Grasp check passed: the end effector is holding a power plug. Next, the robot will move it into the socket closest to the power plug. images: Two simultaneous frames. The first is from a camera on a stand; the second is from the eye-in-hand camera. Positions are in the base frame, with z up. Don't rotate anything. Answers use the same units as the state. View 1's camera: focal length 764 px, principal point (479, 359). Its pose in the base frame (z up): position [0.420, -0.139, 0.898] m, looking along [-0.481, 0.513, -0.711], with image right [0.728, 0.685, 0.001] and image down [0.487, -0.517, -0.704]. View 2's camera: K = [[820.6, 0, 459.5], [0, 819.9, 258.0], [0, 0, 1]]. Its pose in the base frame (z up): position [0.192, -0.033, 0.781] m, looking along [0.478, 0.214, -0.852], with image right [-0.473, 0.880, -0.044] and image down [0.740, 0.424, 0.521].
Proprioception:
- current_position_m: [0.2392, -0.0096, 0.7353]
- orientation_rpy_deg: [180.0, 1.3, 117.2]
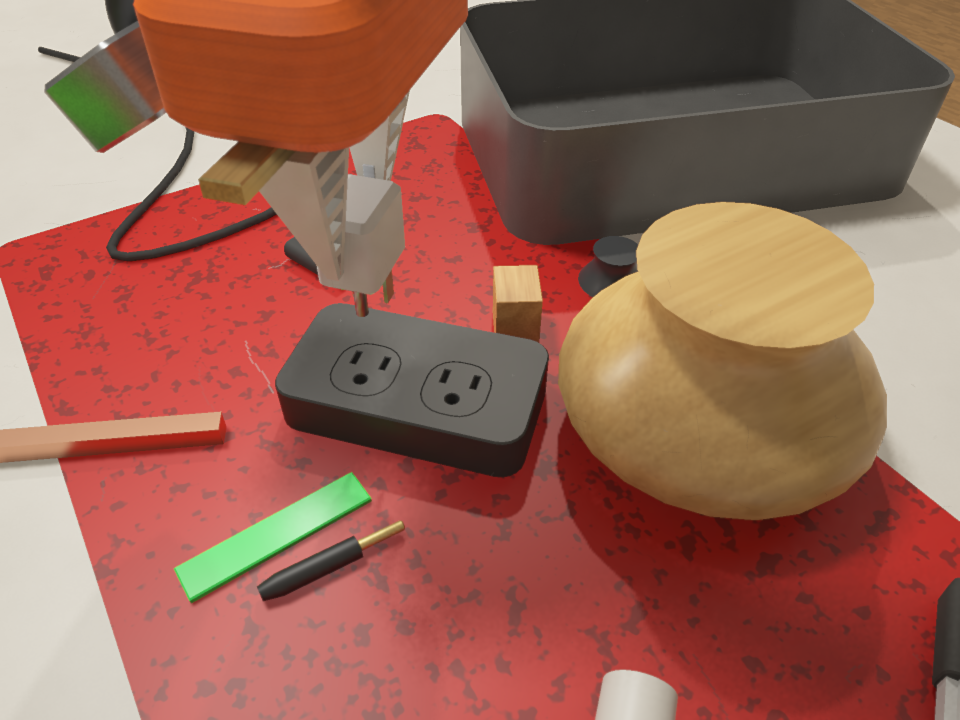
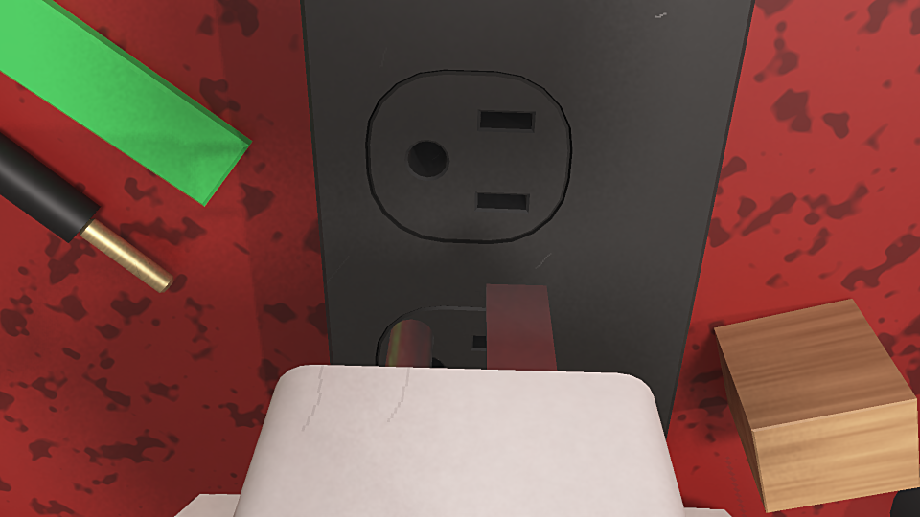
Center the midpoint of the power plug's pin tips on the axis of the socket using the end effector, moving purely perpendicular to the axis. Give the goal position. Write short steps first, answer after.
Now at [0.2392, -0.0096, 0.7353]
Move by [-0.0035, -0.0031, 0.0000]
x: 0.2392 - 0.0035 = 0.2357
y: -0.0096 - 0.0031 = -0.0127
z: 0.7353 + 0.0000 = 0.7353
Final answer: [0.2357, -0.0127, 0.7353]

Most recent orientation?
[180.0, 1.3, 117.2]

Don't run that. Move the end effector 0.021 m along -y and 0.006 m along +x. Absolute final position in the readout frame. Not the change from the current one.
[0.2452, -0.0306, 0.7353]
